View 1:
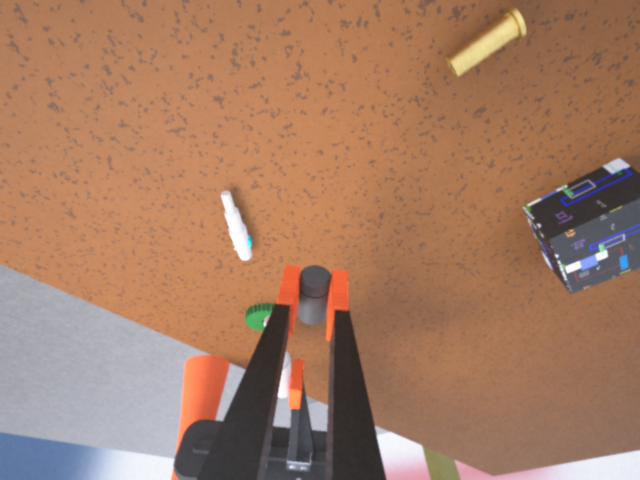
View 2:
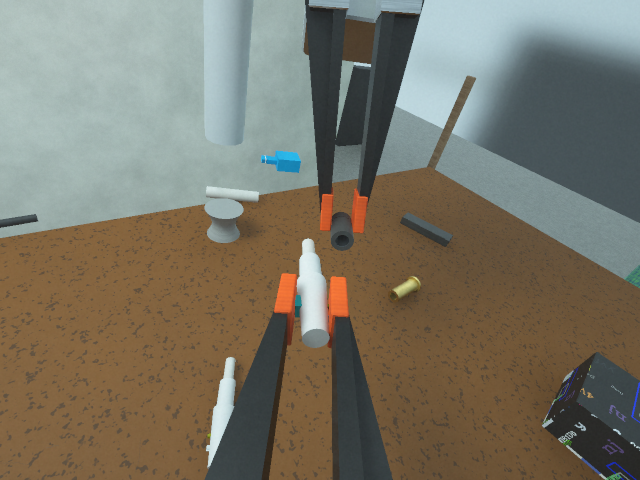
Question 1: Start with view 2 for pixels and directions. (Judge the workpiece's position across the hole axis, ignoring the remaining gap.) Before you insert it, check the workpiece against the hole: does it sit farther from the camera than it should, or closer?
Closer
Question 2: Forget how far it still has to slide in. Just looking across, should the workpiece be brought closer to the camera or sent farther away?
farther away
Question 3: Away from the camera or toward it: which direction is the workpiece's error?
Toward the camera.
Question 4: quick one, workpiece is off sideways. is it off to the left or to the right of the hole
to the left
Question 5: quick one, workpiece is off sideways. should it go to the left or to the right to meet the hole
to the right
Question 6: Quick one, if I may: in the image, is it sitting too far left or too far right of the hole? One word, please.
left
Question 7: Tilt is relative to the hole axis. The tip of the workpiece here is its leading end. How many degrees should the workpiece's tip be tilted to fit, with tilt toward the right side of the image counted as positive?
6°
